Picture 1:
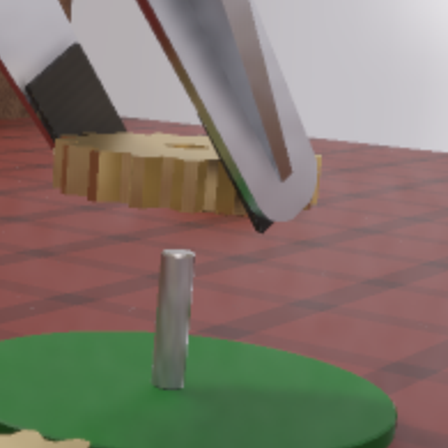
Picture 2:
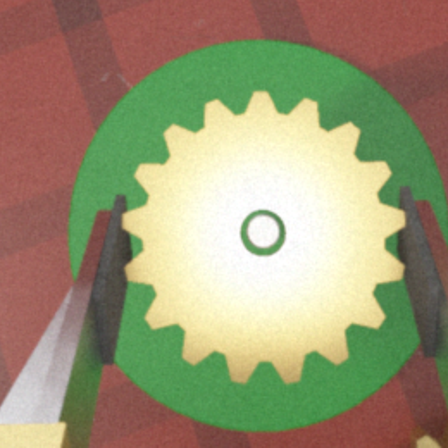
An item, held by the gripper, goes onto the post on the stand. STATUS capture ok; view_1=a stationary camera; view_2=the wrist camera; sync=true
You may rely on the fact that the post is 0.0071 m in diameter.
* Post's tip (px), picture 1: (178, 251)
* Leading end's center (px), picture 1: (183, 193)
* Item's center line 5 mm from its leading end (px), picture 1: (185, 169)
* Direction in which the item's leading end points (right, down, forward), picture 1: [-0.05, 0.97, 0.25]
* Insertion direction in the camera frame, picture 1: [-0.05, 0.97, 0.25]
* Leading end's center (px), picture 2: (263, 232)
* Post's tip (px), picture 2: (263, 231)
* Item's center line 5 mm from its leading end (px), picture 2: (263, 232)
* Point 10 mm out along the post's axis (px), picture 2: (263, 232)
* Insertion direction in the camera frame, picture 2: [0.04, 0.22, 0.97]
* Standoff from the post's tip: 12.0 mm
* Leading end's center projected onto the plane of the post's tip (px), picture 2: (263, 231)
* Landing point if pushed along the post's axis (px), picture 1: (178, 251)
